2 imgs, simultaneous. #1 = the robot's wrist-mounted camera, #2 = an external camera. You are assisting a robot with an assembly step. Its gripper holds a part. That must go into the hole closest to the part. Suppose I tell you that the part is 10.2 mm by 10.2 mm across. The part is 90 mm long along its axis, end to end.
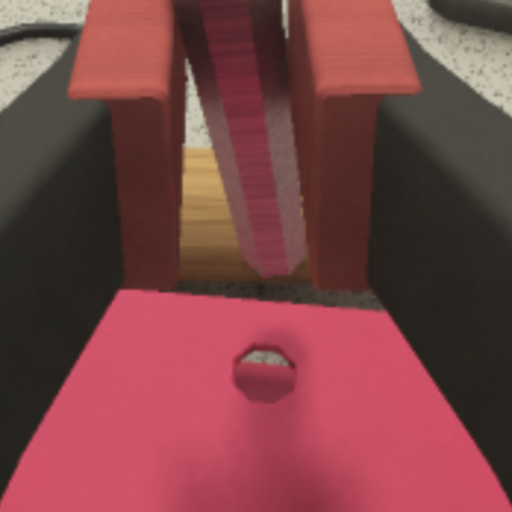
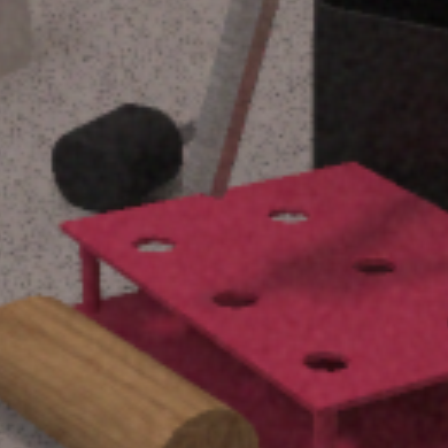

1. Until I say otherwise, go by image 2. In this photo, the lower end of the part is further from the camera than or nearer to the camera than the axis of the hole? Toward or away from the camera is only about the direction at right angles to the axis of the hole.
nearer
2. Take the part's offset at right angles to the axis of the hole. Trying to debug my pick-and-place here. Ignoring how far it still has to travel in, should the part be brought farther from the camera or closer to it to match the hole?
Farther
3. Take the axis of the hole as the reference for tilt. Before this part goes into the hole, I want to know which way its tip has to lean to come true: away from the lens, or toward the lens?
Away from the lens
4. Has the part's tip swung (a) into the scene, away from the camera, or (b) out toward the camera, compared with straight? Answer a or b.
b
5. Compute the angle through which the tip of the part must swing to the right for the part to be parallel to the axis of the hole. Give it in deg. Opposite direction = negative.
17
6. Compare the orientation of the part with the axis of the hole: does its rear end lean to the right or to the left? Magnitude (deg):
17° right
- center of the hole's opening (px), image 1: (264, 373)
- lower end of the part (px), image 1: (273, 245)
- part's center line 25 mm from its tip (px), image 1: (264, 193)
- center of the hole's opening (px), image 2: (236, 298)
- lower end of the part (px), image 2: (203, 189)
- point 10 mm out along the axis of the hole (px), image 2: (235, 259)
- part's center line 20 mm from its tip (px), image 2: (226, 105)
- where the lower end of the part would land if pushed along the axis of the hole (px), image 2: (206, 303)
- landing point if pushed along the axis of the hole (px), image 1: (271, 334)
